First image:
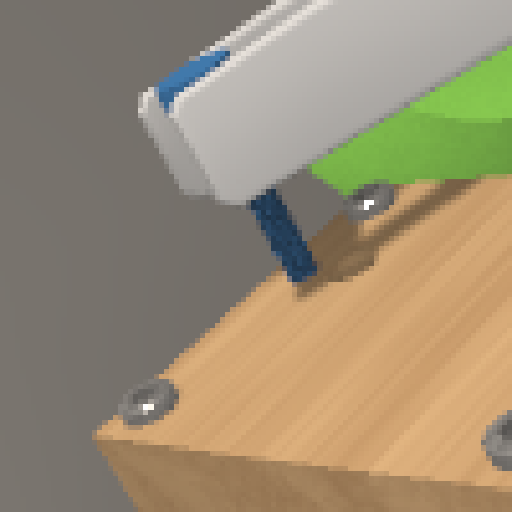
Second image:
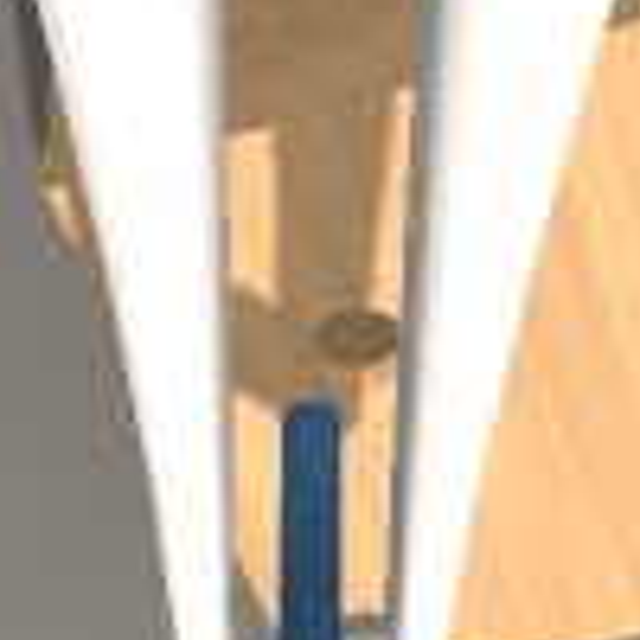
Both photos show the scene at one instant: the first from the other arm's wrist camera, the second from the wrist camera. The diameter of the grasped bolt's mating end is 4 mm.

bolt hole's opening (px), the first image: (353, 265)
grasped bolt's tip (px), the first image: (305, 274)
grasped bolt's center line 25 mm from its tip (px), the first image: (203, 91)
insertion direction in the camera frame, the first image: [0.47, 0.81, 0.34]
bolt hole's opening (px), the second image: (361, 349)
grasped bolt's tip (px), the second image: (312, 419)
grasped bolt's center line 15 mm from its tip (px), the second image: (310, 605)
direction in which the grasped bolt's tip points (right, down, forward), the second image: [0.03, -0.83, 0.56]
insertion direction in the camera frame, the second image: [0.00, -0.83, 0.56]
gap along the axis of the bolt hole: 1.2 mm
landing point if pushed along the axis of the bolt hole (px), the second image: (311, 405)
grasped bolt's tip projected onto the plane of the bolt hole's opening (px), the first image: (309, 283)
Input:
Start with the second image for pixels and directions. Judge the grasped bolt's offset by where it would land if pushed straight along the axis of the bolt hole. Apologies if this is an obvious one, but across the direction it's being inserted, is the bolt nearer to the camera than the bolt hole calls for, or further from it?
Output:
further
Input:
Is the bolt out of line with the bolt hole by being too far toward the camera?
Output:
No
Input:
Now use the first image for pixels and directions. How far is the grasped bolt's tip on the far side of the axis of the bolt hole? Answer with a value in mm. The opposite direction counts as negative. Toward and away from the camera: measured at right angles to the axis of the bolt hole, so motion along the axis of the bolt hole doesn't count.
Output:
1.3
